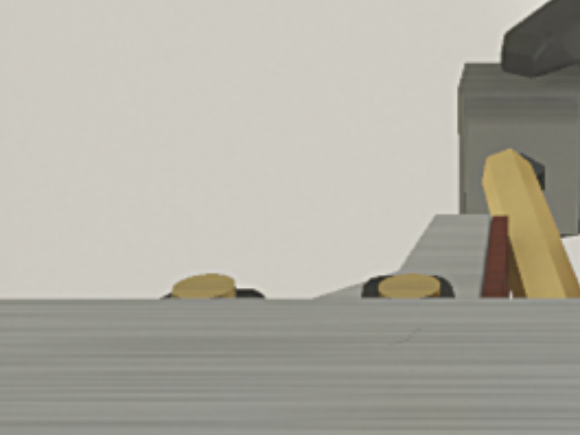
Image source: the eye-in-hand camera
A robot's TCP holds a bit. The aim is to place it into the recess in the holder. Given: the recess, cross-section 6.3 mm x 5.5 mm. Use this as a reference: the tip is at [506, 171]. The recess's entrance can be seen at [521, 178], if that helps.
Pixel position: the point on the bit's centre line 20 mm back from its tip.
[525, 229]
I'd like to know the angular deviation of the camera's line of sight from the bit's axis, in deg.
17
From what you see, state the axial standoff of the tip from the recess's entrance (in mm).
6
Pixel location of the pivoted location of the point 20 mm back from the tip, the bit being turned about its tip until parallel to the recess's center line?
[499, 237]
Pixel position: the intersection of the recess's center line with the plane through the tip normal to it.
[520, 194]
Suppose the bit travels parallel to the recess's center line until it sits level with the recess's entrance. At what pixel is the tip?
[507, 156]
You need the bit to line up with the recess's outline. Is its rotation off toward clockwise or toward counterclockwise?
It's off toward clockwise.
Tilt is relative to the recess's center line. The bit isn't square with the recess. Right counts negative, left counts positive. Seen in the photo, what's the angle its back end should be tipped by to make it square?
7°
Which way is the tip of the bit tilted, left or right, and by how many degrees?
Left, 7 degrees
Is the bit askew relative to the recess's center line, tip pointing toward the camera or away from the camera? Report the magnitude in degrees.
3° away
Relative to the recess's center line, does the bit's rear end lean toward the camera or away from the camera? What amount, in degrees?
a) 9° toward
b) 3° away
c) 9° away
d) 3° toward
d
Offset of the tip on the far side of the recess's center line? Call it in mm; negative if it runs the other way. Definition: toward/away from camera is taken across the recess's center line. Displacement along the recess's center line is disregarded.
-3
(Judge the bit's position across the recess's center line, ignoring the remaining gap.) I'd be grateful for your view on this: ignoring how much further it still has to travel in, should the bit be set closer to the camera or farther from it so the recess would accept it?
farther
